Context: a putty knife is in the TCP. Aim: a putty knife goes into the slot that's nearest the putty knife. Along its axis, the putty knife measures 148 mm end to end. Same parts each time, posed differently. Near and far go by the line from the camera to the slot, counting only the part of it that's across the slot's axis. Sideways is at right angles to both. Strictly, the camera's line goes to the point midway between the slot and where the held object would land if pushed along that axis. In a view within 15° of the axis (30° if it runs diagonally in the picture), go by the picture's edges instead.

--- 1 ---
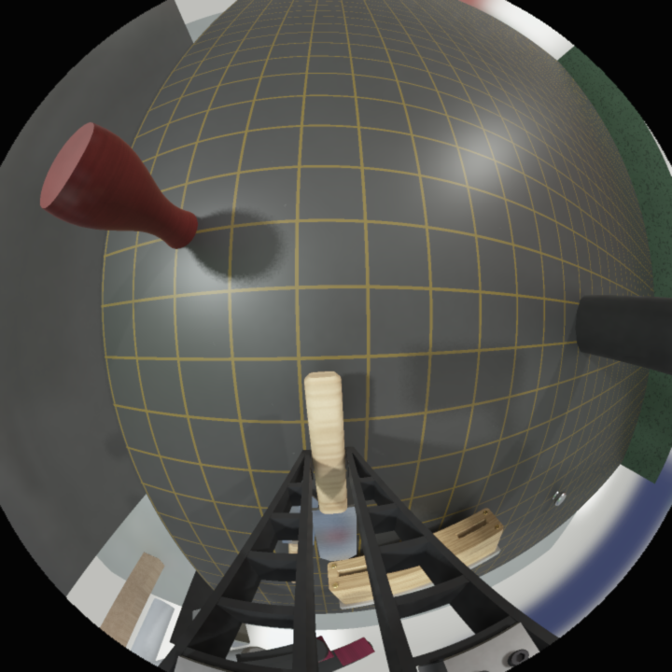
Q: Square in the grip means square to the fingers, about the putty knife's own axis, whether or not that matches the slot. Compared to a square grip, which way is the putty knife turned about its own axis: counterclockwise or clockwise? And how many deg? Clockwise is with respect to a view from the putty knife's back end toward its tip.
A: 1° counterclockwise
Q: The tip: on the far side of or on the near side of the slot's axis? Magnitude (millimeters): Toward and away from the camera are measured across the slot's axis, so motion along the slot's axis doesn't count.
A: 1 mm to the near side
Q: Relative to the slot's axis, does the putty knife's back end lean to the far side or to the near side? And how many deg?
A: 5° to the near side
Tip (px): (338, 559)
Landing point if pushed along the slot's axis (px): (348, 574)
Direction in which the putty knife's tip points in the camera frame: [0.05, 0.99, 0.12]

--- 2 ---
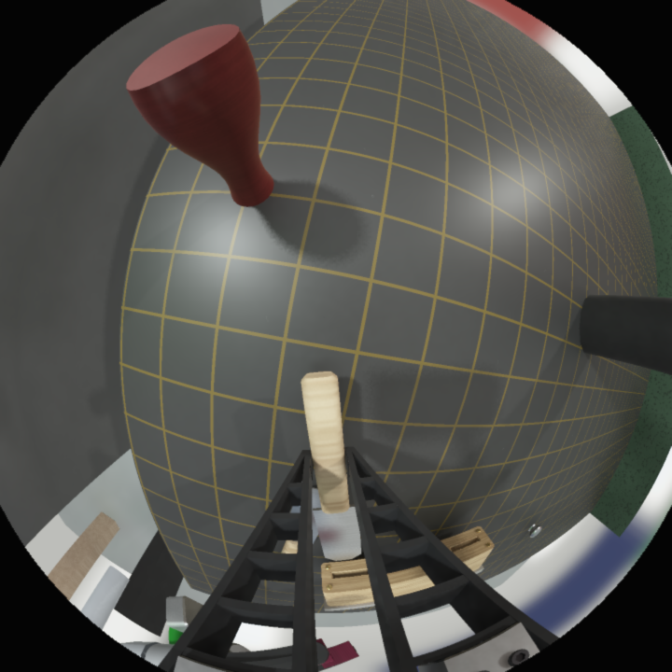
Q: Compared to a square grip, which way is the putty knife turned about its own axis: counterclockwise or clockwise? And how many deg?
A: 0°
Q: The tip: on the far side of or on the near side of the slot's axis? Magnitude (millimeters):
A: 0 mm
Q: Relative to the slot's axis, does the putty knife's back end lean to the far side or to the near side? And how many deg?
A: 0°
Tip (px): (343, 559)
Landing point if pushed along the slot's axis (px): (344, 573)
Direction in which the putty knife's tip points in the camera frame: [0.09, 0.99, 0.12]

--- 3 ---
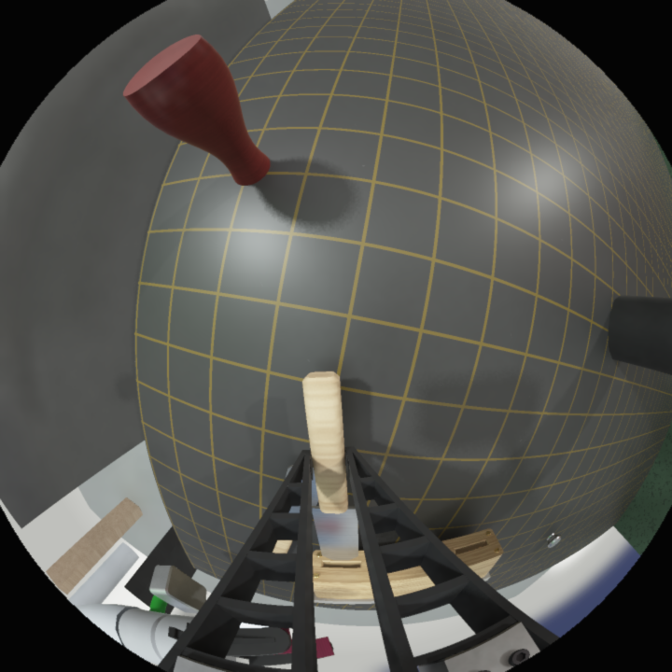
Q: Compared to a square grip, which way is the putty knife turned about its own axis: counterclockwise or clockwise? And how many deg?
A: 9° clockwise
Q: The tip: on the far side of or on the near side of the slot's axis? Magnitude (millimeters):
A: 0 mm
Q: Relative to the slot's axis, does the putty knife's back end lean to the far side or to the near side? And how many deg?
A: 0°
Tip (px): (340, 559)
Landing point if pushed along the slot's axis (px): (341, 564)
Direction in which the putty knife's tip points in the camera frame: [0.07, 0.99, 0.12]

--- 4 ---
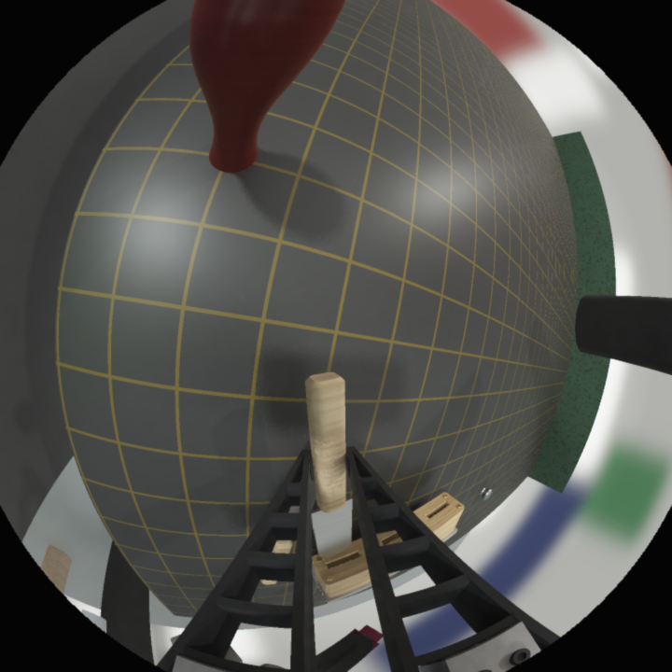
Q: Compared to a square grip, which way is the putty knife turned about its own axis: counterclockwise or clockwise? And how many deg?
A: 22° counterclockwise
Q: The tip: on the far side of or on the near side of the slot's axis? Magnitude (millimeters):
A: 2 mm to the near side
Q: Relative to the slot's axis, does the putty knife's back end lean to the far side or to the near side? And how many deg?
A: 0°
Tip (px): (335, 553)
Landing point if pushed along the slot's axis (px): (335, 562)
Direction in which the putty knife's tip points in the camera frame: [0.03, 0.98, 0.18]

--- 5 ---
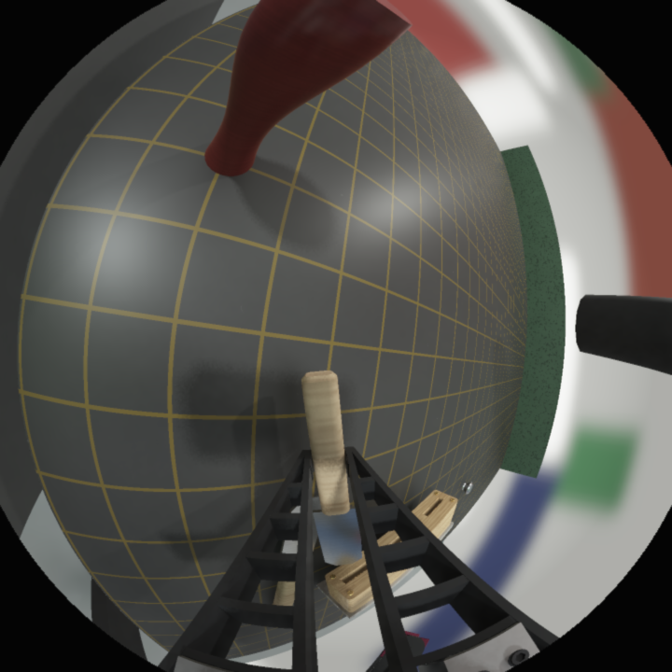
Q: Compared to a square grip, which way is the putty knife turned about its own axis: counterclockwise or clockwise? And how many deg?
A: 0°
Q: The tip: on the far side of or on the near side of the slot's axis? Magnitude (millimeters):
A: 3 mm to the near side
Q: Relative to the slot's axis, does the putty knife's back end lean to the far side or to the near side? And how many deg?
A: 2° to the far side
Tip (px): (344, 564)
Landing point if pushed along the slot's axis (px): (345, 575)
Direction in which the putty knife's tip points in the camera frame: [0.09, 0.99, 0.08]

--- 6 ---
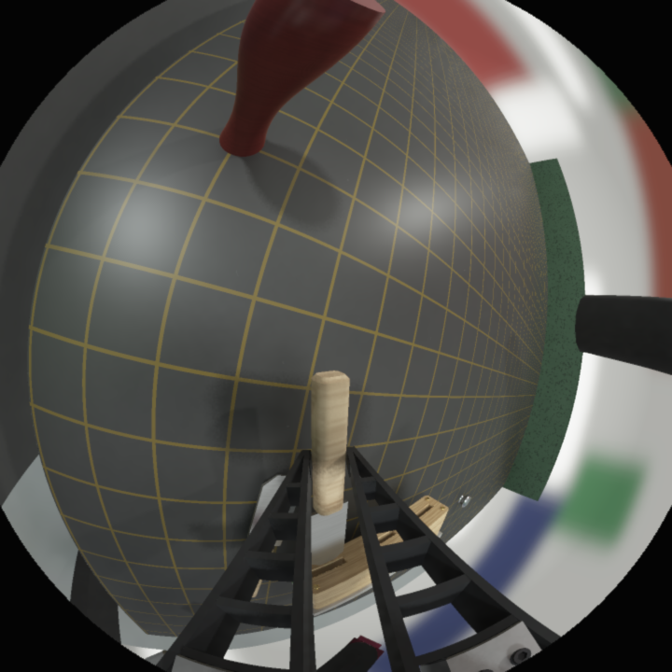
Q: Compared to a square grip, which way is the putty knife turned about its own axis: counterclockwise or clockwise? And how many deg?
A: 28° counterclockwise
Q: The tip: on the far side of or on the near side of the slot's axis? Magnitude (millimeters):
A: 1 mm to the far side
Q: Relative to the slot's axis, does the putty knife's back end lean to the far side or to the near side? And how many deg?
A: 0°
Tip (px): (327, 561)
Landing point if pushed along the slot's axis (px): (327, 566)
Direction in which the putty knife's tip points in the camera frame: [-0.03, 0.99, 0.10]

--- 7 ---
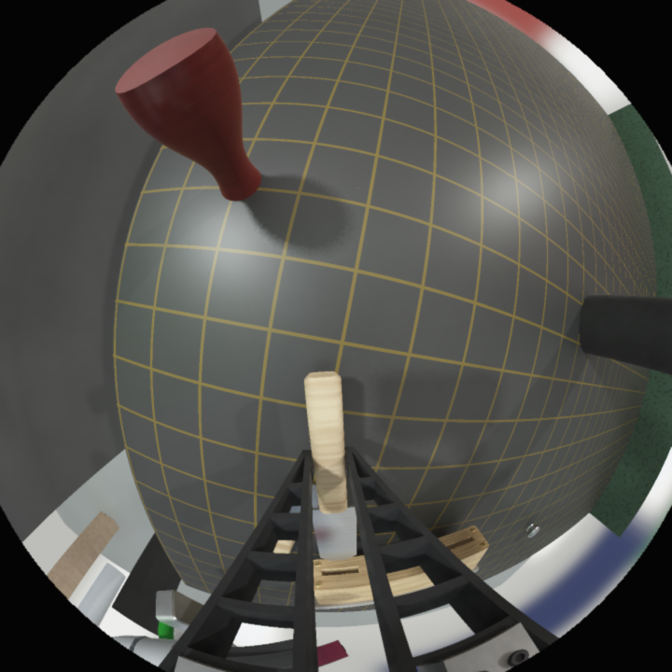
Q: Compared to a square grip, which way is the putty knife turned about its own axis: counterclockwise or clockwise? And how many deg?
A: 0°
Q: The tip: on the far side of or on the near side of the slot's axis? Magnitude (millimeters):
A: 0 mm
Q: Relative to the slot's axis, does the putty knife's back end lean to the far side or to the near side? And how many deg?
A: 0°
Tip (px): (338, 559)
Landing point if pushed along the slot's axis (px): (340, 571)
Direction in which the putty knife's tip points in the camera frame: [0.05, 0.99, 0.12]

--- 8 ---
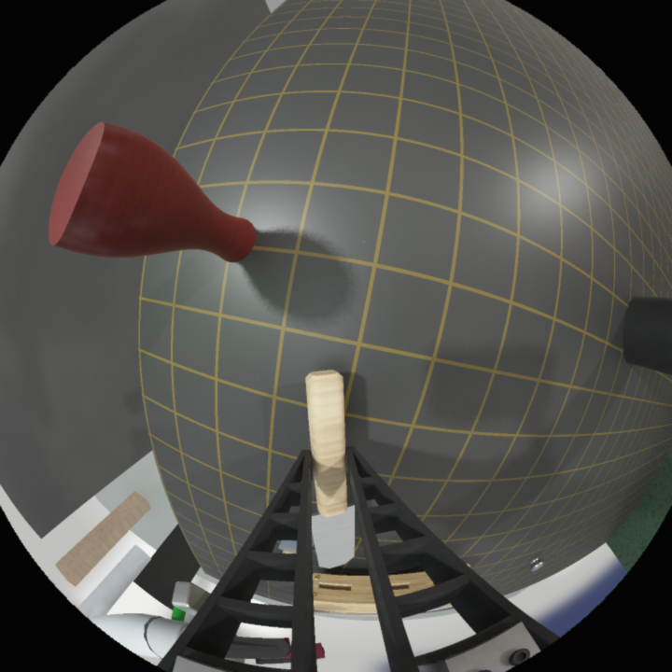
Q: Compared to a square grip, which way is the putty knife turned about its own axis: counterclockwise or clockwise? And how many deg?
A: 16° counterclockwise
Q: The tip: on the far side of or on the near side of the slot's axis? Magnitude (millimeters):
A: 4 mm to the near side
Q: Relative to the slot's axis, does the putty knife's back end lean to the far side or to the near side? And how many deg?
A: 5° to the far side
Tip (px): (337, 565)
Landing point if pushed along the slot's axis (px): (340, 589)
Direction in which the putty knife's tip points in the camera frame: [0.04, 1.00, 0.07]
